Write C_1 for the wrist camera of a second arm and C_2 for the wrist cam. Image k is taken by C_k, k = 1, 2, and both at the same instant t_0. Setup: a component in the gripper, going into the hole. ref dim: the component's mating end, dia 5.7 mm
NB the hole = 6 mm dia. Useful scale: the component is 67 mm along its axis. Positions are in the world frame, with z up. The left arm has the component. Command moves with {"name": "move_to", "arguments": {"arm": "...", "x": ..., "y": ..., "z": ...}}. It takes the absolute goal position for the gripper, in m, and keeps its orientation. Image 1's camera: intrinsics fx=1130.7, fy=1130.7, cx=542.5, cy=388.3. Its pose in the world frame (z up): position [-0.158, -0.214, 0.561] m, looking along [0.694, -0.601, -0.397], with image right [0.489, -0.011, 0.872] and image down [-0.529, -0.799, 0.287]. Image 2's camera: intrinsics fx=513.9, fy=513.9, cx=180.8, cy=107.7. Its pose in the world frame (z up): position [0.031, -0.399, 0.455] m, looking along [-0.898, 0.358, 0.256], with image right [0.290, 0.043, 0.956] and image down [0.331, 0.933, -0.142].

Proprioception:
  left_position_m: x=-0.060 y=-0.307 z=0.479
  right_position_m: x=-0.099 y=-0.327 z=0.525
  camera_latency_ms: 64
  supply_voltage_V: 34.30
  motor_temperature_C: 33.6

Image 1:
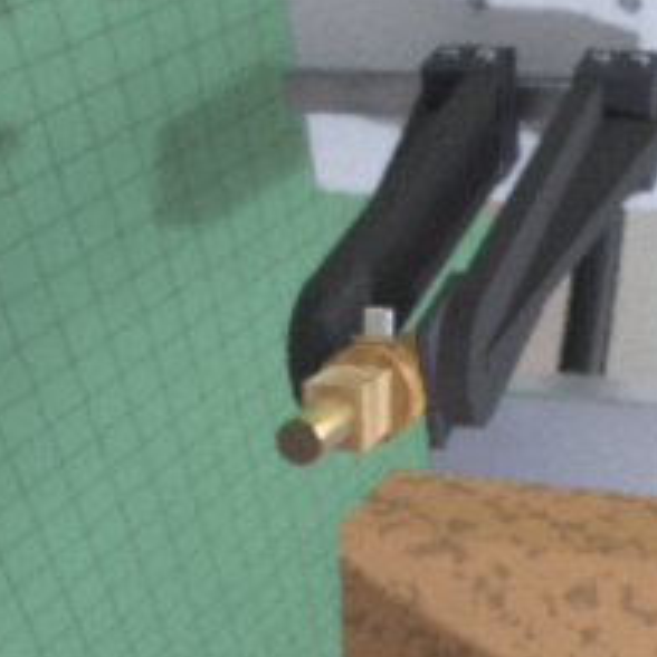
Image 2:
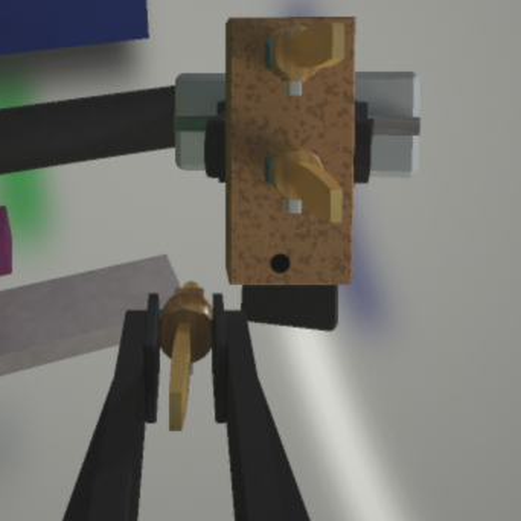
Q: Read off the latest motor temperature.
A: 33.6 C
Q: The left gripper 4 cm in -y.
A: {"name": "move_to", "arguments": {"arm": "left", "x": -0.060, "y": -0.347, "z": 0.479}}
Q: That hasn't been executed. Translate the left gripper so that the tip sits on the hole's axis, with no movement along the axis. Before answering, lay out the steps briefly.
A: Now at x=-0.060 y=-0.307 z=0.479
Move by x=0.005 y=-0.007 z=0.026
x: -0.060 + 0.005 = -0.055
y: -0.307 - 0.007 = -0.314
z: 0.479 + 0.026 = 0.505
Answer: {"name": "move_to", "arguments": {"arm": "left", "x": -0.055, "y": -0.314, "z": 0.505}}
